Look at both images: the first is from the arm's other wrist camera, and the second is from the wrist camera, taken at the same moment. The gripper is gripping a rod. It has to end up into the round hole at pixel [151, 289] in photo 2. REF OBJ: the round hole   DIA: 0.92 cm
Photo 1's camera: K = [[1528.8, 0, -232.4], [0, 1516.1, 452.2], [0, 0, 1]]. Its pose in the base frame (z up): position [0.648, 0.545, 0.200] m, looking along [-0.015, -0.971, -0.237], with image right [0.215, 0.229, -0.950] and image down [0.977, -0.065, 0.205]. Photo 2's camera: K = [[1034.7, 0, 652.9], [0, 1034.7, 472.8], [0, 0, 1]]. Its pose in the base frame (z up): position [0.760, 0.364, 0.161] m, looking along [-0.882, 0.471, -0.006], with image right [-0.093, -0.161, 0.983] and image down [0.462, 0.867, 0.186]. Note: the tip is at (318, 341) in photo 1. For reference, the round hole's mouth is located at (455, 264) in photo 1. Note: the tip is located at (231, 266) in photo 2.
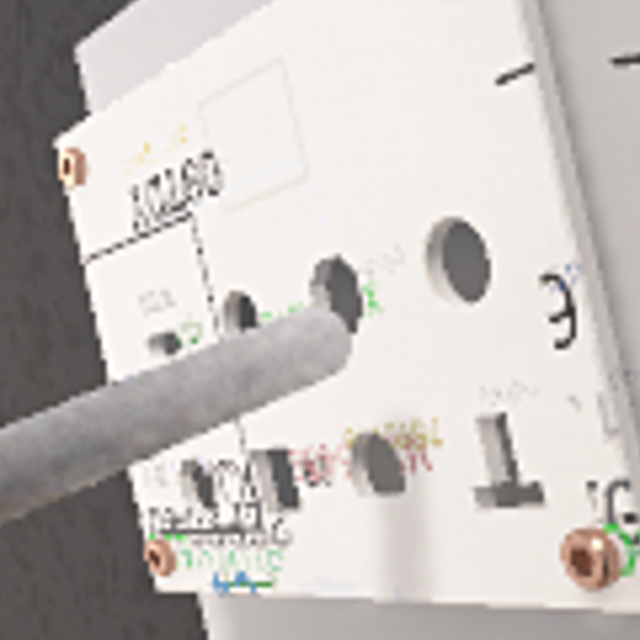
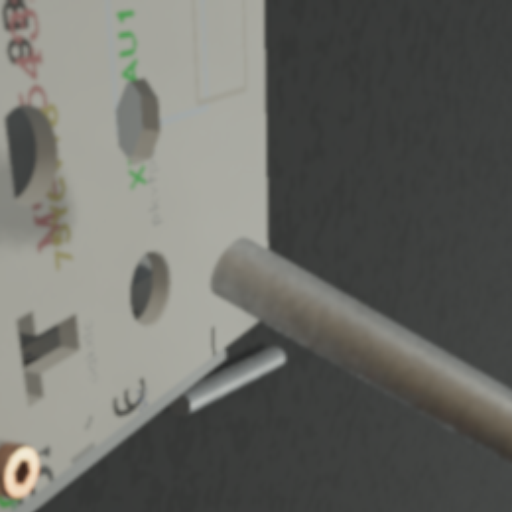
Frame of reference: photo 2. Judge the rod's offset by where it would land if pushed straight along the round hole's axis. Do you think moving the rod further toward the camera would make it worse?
Yes

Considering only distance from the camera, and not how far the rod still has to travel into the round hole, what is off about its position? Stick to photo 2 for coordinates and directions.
It is too close to the camera

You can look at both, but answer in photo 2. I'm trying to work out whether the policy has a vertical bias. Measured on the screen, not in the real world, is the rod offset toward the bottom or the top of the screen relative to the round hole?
Top

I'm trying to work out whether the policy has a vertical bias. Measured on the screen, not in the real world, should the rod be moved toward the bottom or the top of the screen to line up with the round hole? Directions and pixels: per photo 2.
Bottom

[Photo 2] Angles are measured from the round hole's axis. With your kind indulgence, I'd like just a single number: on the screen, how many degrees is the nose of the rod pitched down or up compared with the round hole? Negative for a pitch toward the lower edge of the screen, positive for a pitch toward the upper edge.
+19.4°

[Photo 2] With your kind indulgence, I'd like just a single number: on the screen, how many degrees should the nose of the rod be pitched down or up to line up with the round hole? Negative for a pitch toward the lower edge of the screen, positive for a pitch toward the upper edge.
-19.4°

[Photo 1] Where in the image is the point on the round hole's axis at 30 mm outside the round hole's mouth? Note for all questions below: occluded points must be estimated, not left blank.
(188, 319)

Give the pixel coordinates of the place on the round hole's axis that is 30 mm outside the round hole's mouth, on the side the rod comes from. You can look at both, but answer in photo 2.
(388, 334)

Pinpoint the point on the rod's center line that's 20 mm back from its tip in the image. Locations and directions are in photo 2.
(380, 352)

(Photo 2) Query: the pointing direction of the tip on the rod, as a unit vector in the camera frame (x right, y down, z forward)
[-0.87, -0.50, -0.03]

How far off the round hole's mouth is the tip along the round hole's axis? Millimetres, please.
12.5 mm

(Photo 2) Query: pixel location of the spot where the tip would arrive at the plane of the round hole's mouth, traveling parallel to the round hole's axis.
(126, 246)

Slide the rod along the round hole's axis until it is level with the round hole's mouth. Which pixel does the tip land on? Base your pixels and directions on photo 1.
(422, 319)
